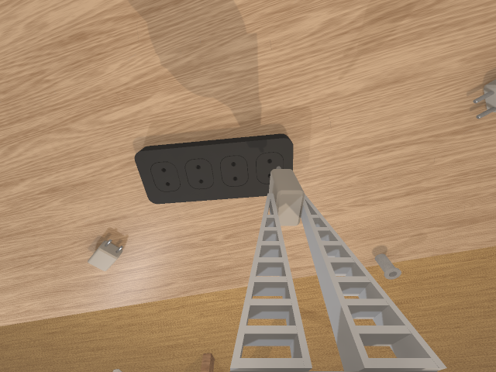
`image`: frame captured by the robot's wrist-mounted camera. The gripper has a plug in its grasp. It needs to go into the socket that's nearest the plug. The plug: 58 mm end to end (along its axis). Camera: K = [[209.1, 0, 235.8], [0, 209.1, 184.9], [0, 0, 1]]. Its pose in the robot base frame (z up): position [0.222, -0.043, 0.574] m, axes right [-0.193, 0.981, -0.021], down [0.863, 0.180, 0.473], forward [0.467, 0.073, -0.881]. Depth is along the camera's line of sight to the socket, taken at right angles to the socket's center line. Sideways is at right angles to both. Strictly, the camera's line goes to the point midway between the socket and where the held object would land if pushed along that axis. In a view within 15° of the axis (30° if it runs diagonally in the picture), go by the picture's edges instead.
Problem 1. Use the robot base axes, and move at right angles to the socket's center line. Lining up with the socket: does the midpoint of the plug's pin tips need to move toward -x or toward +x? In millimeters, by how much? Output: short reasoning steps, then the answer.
Move to the right ≈ -5.1 mm, along [-0.53, 0.85, 0.00]
Move away from the viewer ≈ 6.8 mm, along [0.85, 0.53, 0.00]
x: -5.1 × -0.53 + 6.8 × 0.85 = 8.5 mm
=> +x, 8.5 mm
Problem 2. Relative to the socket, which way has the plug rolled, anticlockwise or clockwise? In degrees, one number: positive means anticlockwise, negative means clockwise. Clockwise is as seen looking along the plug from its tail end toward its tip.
-6
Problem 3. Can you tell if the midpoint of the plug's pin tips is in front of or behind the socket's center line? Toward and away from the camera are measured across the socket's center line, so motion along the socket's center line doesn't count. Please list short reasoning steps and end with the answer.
Tip at x=277, y=176, socket at x=269, y=168
Gap along the axis ≈ 39.0 mm
Pushed straight in, it lands at x=272, y=162
Its miss has a component of 5.3 px toward the viewer
Scale that way ≈ 0.78 px/mm
Offset = 5.3 / 0.78 = 6.8 mm
=> in front
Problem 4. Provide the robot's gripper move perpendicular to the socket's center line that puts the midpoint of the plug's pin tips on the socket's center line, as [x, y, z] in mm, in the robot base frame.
[8.4, -0.7, 0.0]
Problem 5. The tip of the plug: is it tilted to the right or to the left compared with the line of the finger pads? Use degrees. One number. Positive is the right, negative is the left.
1
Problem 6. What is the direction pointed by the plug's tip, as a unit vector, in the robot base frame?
[0.00, 0.00, -1.00]
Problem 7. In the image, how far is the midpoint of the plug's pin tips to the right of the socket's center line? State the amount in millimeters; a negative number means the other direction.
5.1
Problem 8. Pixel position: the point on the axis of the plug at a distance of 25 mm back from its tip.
x=281, y=189
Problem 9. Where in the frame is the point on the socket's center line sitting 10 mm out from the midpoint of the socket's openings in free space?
x=270, y=172
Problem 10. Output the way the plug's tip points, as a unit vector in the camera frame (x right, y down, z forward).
[0.02, -0.47, 0.88]
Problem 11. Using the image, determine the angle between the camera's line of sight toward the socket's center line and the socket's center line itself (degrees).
25°
